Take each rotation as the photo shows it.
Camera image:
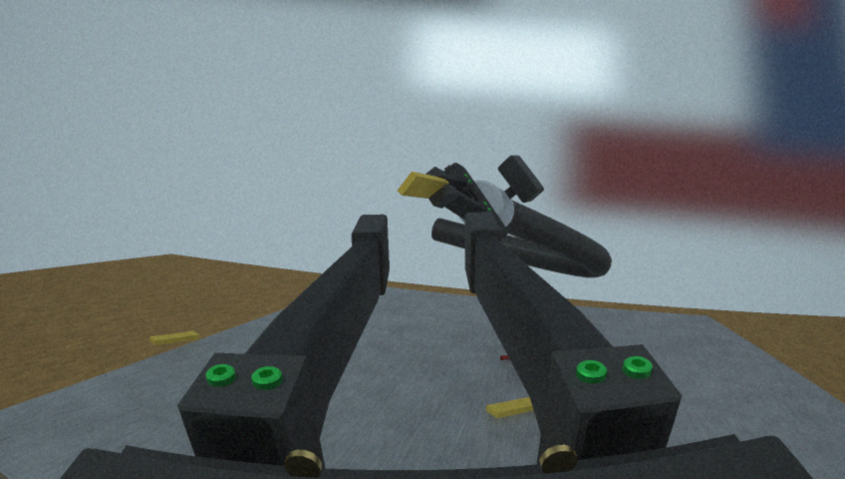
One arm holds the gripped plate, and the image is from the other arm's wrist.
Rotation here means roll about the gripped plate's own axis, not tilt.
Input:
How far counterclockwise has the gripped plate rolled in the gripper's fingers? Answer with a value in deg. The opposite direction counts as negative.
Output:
12.6
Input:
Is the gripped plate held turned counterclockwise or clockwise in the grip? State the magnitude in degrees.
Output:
12.6° counterclockwise
